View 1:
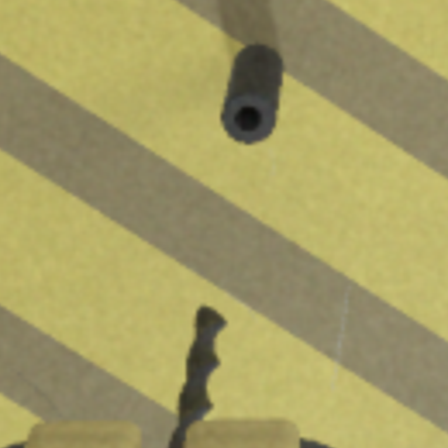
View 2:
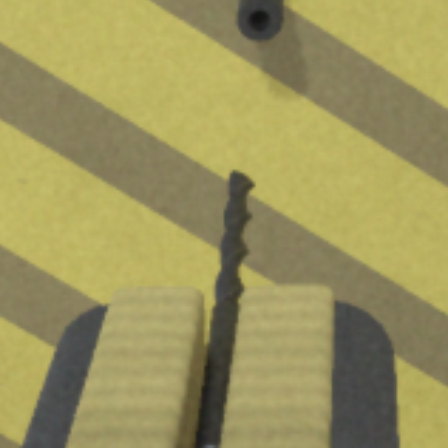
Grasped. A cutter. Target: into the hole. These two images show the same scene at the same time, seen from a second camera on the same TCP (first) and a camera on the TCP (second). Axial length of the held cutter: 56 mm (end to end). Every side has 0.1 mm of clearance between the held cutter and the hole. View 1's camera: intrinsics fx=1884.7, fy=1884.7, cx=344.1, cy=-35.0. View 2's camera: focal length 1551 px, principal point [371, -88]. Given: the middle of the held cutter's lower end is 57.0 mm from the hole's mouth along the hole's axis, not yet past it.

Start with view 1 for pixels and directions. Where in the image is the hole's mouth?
[248, 118]

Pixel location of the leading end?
[212, 315]

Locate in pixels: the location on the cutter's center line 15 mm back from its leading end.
[198, 388]

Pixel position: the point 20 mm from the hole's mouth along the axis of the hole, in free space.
[237, 177]

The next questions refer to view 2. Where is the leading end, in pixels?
[242, 179]

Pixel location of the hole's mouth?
[259, 20]

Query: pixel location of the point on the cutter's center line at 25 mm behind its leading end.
[231, 282]

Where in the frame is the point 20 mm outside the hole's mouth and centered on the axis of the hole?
[254, 67]

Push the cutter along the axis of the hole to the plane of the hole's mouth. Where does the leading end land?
[259, 20]

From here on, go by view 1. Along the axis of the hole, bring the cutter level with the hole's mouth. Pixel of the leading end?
[249, 118]
